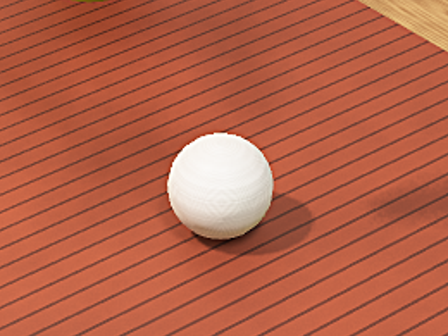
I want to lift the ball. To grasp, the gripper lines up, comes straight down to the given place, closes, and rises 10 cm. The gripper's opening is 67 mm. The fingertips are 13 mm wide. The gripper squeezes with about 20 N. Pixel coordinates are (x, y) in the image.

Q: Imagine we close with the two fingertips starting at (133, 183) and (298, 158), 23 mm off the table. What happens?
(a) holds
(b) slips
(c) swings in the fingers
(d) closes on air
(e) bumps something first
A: a
